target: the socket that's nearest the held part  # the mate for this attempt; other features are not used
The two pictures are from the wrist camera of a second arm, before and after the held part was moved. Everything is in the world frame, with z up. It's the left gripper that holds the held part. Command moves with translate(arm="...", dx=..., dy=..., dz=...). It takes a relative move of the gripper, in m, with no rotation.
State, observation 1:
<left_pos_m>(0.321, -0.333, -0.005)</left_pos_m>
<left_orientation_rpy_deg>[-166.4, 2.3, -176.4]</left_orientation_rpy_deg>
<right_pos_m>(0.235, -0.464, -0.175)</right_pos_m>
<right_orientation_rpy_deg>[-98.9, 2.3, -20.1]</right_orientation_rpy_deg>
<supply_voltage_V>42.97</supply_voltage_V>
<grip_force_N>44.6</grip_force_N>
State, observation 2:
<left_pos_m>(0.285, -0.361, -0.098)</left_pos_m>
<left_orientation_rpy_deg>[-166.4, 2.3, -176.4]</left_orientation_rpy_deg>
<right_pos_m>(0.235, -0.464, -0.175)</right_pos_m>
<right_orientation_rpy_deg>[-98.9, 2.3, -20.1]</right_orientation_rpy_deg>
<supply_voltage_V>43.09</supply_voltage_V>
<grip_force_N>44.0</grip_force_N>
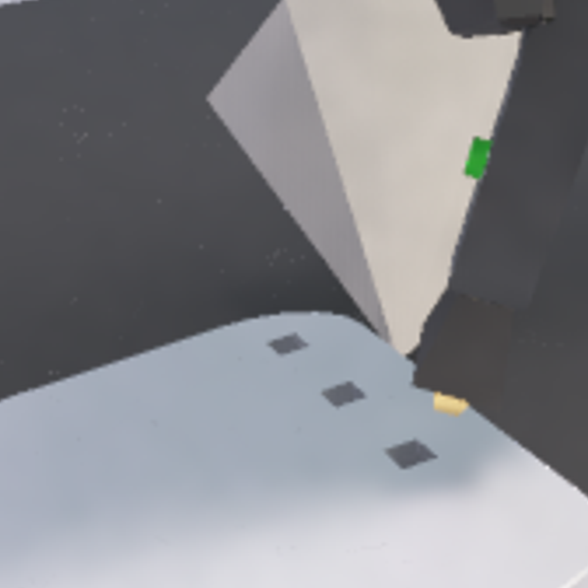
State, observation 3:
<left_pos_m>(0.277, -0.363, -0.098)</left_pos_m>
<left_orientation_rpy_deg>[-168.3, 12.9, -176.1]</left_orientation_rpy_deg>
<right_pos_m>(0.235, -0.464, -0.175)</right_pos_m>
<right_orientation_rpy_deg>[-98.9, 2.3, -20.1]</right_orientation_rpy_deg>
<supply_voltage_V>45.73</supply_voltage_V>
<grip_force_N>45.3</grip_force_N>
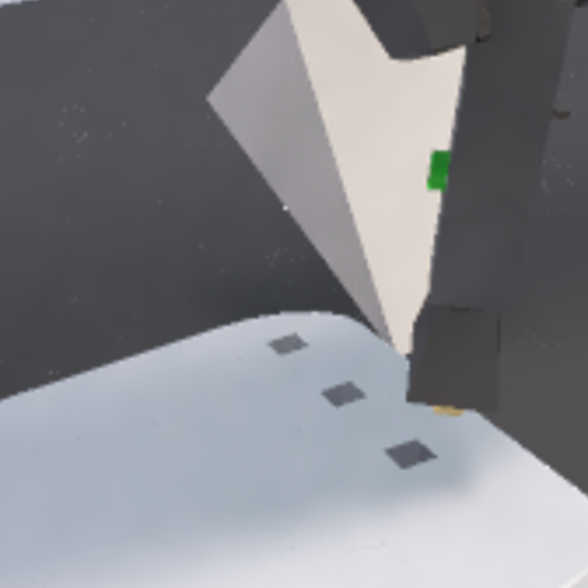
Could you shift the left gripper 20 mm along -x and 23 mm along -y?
translate(arm="left", dx=-0.020, dy=-0.023, dz=0.000)
